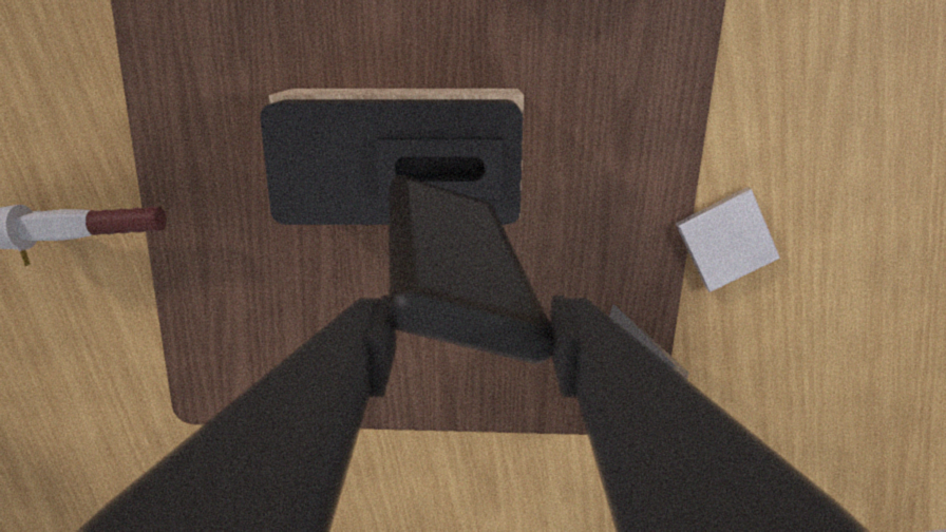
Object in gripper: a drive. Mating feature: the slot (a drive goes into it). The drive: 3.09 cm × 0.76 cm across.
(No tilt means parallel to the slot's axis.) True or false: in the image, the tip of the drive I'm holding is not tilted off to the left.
False
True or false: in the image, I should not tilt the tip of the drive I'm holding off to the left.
True
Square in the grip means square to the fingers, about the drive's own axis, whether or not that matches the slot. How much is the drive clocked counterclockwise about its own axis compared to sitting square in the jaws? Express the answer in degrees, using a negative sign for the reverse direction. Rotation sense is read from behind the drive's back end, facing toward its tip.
-19
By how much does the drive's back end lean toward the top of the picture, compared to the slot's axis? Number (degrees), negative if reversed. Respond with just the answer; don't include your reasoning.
-4
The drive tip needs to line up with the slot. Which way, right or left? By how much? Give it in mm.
left, 3 mm
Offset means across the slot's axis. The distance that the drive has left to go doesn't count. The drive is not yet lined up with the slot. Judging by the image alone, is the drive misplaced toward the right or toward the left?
Toward the right
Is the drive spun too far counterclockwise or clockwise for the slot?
Clockwise
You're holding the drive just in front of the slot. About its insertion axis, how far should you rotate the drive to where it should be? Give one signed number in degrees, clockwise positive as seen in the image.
-19°
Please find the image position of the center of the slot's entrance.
[439, 169]
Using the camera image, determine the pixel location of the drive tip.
[441, 199]
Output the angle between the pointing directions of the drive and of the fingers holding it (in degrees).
8°
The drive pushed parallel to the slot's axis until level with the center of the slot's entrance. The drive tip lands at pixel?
[447, 169]
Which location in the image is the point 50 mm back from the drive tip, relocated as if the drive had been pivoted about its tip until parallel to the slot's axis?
[431, 255]
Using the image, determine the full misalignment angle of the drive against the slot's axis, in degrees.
8°
